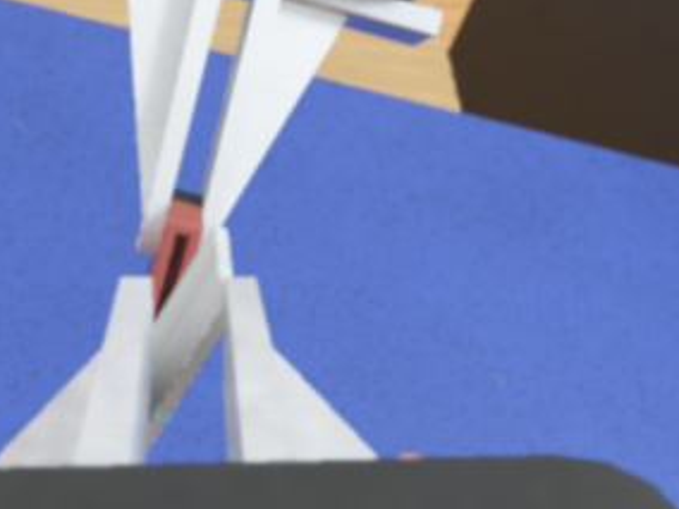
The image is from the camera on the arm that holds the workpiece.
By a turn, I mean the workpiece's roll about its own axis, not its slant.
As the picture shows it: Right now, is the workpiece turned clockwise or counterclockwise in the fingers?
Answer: clockwise

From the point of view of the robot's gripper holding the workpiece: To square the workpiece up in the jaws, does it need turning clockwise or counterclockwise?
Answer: counterclockwise

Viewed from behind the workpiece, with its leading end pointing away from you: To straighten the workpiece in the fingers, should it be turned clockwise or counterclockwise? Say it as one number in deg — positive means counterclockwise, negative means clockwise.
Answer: 29.6

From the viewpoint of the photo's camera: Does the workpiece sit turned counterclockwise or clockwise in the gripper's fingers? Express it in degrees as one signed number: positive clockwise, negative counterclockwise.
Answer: 29.6
